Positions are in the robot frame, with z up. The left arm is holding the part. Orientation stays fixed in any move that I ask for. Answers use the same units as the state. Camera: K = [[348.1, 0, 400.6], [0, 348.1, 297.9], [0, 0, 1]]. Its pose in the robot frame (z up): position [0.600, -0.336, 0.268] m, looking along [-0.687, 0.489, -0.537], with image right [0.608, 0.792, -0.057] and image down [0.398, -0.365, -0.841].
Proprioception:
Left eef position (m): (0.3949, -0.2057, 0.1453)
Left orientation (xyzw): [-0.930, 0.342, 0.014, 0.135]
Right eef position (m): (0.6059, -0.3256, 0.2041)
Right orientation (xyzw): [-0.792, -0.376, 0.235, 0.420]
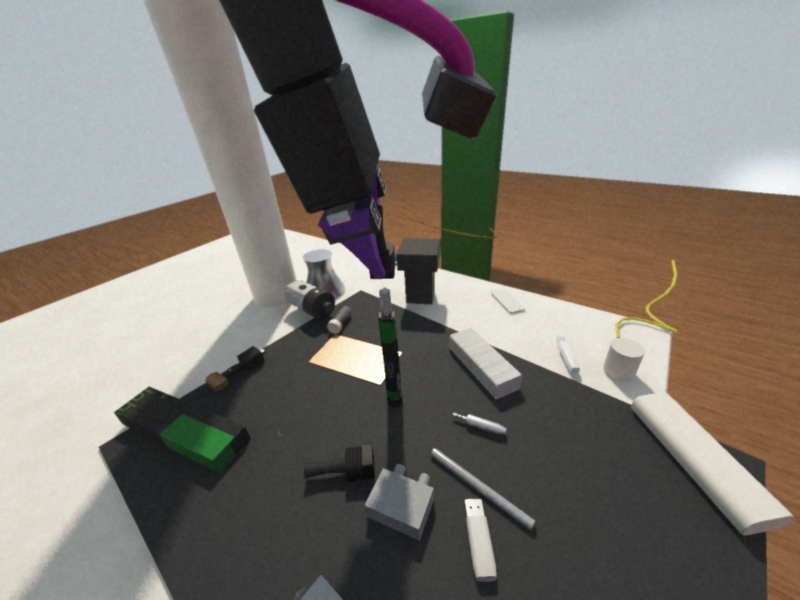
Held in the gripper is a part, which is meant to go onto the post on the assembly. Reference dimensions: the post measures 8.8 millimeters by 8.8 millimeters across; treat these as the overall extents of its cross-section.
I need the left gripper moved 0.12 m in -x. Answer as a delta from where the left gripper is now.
(-0.1200, 0.0000, 0.0000)
